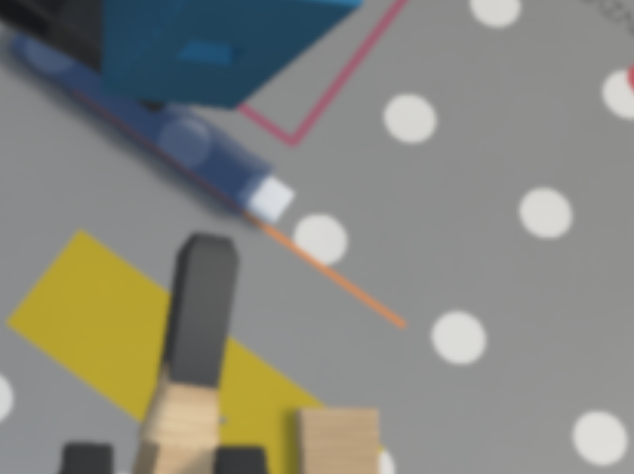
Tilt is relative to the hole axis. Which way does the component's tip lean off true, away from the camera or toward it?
Toward
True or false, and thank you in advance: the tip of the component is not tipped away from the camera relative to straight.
True
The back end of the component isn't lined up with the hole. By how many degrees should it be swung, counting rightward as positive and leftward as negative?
+8°
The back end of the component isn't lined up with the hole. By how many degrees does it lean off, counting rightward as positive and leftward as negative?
-8°
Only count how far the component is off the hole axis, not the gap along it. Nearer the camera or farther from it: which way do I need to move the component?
Nearer the camera.
